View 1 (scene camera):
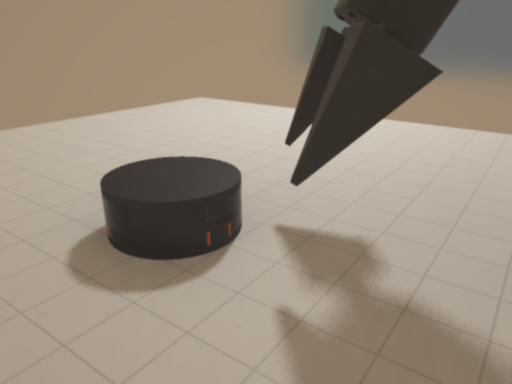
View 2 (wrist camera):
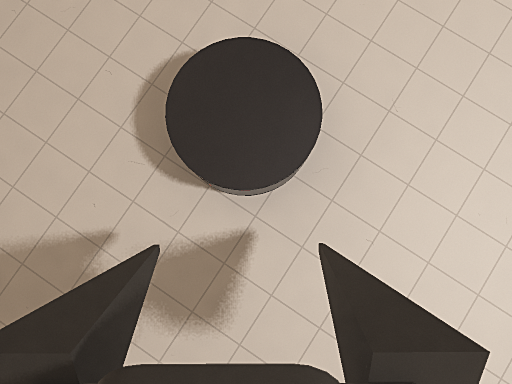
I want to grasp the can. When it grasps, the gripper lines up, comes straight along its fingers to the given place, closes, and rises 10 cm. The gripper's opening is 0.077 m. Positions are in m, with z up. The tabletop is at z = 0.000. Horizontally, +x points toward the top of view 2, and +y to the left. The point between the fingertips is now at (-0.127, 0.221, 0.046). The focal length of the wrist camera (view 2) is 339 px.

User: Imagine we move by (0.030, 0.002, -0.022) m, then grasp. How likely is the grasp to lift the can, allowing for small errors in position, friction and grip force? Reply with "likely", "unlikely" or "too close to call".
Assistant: unlikely

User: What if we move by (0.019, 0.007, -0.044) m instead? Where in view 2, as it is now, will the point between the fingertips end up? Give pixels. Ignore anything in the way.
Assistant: (232, 212)

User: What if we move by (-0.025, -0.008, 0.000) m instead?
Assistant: (255, 299)
